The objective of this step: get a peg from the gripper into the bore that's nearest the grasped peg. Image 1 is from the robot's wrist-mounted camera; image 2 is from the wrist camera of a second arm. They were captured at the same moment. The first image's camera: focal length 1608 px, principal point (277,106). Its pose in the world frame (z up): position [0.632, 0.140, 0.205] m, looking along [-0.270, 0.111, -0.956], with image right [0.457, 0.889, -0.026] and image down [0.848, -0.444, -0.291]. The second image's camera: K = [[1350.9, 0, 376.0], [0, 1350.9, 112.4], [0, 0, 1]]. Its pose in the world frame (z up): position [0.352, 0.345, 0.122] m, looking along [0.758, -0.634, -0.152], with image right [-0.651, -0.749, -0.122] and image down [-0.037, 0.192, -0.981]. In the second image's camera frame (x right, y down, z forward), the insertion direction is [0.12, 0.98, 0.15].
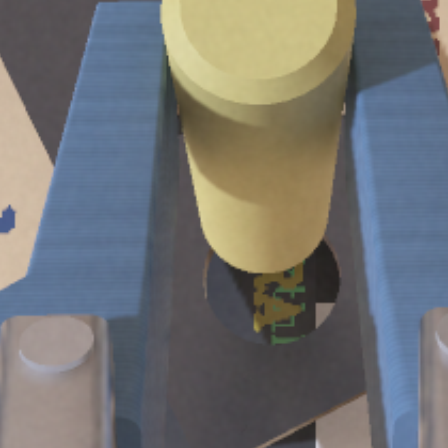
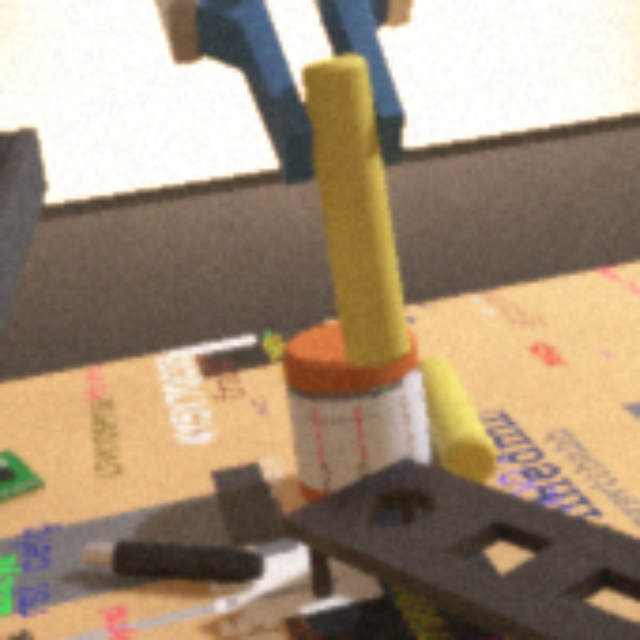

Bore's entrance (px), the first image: (271,276)
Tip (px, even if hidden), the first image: (264,213)
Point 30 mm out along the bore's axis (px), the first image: (264,230)
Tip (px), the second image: (378,358)
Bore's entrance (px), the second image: (398,507)
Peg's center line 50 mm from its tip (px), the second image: (346,151)
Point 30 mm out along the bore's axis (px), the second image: (382,388)
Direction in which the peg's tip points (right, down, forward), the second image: [0.15, 0.98, 0.16]
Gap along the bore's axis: 38 mm
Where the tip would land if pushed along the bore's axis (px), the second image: (397,508)
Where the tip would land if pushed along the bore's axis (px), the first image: (273,273)

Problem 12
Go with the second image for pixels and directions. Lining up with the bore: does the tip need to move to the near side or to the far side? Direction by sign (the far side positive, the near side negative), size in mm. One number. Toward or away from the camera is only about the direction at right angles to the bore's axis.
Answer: 0

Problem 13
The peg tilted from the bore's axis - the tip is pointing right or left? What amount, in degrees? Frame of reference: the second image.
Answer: Right, 2°
